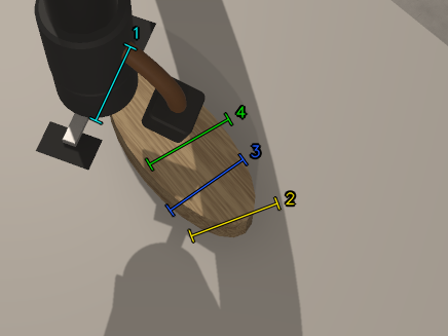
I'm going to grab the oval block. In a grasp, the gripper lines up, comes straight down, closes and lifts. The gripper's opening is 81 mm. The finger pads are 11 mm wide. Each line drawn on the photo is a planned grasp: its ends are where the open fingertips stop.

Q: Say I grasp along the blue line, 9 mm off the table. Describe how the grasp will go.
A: It's held firmly, and lifts cleanly.
